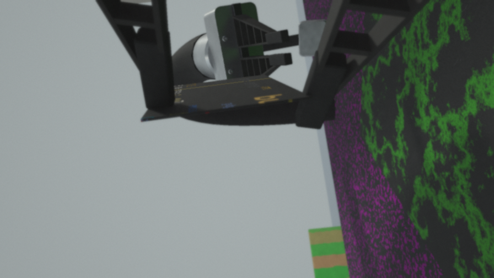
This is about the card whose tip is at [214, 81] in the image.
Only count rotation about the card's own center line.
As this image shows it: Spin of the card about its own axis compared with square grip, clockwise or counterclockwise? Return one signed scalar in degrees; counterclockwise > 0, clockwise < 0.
+13.6
